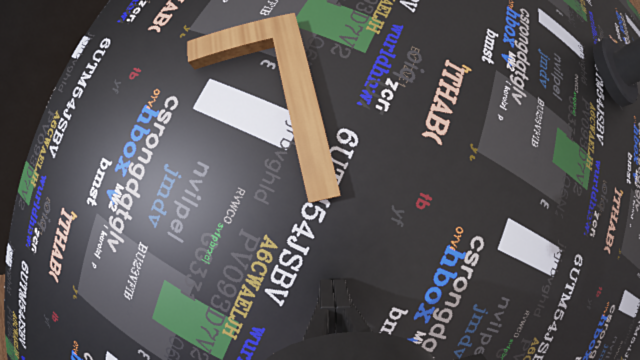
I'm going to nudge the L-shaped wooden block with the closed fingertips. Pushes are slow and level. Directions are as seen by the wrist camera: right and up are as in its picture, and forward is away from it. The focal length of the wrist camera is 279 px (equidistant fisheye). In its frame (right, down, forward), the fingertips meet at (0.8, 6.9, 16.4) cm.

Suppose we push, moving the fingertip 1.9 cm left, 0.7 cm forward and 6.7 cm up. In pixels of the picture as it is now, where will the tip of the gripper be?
(300, 183)

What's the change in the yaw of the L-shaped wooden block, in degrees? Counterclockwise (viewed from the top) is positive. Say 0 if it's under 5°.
0
